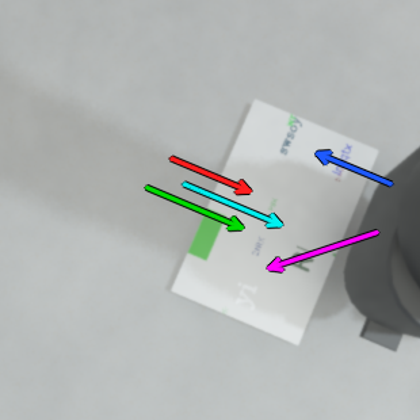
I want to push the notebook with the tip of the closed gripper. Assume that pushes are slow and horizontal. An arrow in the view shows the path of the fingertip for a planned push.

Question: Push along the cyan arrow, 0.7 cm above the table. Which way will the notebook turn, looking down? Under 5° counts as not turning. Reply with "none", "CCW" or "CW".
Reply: none
